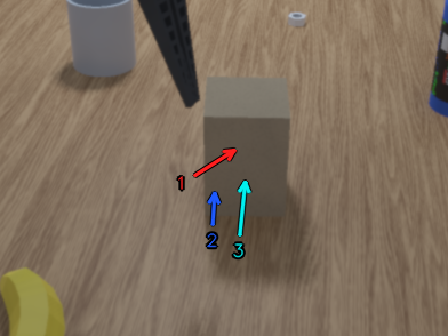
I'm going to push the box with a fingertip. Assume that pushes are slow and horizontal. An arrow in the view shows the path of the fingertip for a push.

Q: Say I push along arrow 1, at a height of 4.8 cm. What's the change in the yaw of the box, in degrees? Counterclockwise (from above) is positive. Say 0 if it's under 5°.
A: -6
